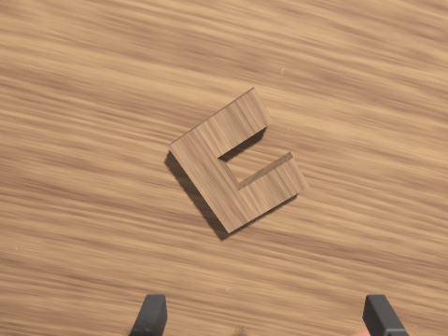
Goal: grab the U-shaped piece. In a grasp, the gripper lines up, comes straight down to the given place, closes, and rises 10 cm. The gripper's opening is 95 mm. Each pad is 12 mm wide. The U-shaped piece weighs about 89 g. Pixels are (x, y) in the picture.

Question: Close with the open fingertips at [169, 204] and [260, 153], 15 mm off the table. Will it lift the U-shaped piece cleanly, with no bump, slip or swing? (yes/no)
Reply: yes
